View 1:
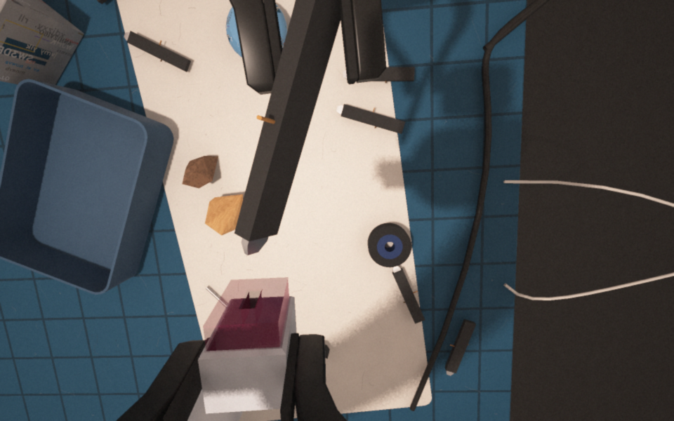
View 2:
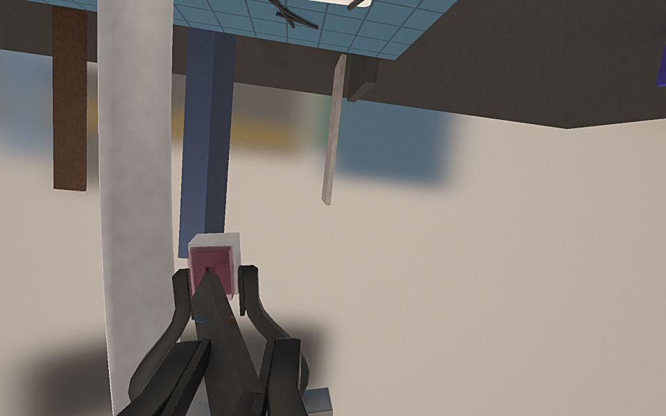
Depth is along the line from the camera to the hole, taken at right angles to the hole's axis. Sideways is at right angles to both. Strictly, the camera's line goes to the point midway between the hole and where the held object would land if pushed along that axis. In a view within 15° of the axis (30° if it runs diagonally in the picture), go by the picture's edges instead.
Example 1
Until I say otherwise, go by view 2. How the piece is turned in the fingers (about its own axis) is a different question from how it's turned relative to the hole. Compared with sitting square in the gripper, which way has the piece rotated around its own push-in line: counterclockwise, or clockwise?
It has rotated clockwise, by 30 degrees.
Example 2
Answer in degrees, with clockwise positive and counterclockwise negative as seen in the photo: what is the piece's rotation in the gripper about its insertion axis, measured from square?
+30°
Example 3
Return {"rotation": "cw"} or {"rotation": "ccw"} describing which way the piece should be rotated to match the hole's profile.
{"rotation": "ccw"}
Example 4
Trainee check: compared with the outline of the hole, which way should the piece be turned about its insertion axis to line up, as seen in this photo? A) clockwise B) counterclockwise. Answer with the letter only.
B
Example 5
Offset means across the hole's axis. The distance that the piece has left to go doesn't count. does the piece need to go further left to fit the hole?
no
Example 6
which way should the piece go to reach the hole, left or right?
right
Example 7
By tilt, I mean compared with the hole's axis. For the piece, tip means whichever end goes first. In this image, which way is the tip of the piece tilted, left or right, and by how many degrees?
Left, 17 degrees
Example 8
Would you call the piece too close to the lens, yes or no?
Yes
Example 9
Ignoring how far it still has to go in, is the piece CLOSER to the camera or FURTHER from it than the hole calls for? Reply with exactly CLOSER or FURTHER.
CLOSER
